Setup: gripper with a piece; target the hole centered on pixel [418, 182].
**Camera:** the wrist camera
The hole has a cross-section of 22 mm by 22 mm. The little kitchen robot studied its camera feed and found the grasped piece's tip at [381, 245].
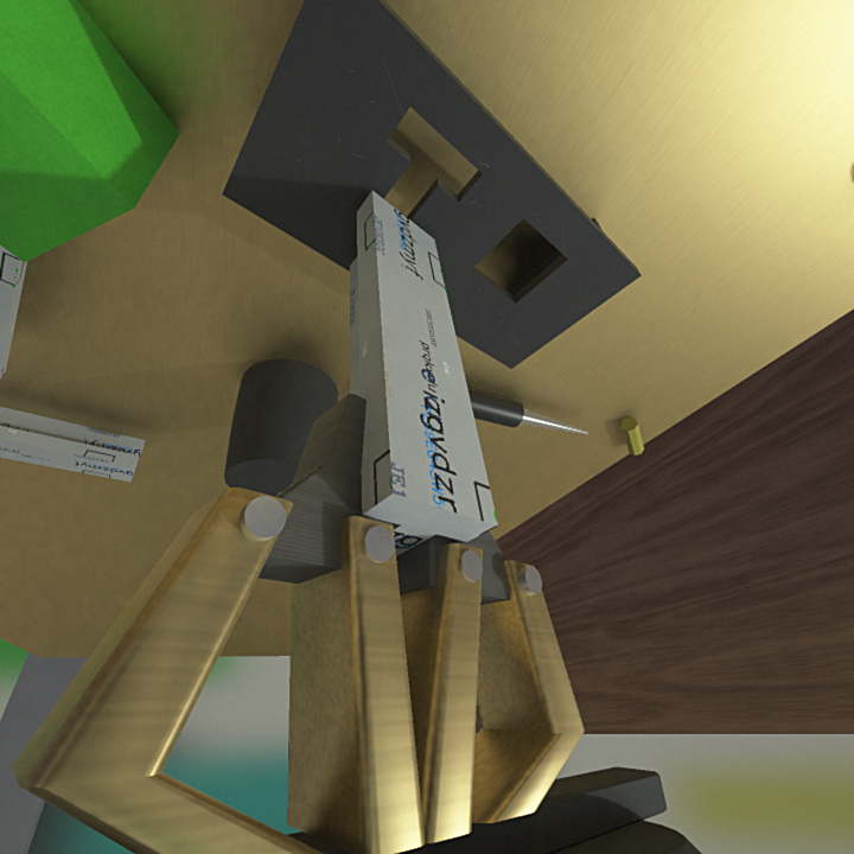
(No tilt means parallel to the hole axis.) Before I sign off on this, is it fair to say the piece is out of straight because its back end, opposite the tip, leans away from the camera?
No
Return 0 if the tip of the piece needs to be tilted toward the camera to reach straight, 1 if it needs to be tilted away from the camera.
0
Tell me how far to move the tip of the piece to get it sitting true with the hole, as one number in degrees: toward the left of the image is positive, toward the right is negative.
-3°
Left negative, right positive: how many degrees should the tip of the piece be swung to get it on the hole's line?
3°
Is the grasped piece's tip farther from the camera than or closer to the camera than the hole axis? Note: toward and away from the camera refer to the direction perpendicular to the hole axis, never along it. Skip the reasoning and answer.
farther
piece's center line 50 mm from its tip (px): [392, 382]
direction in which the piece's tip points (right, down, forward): [-0.11, -0.79, 0.60]
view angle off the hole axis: 26°
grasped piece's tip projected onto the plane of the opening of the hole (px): [381, 241]
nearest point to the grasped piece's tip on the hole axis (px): [418, 186]
